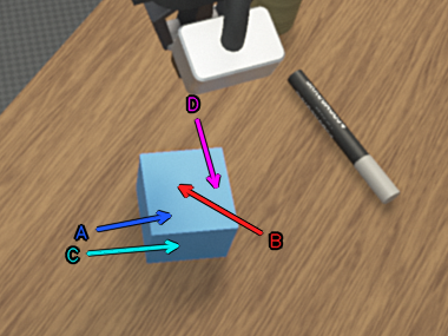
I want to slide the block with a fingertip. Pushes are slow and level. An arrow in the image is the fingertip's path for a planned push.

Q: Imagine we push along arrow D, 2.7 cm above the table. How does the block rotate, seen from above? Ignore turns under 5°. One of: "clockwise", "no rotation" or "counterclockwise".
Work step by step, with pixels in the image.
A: The push goes from (197, 120) to (215, 186).
In the image, it goes mostly down.
The center of mass is at (183, 206).
The push's line passes right of the center of mass.
Pushing down, right of the center of mass, turns it clockwise.
Answer: clockwise
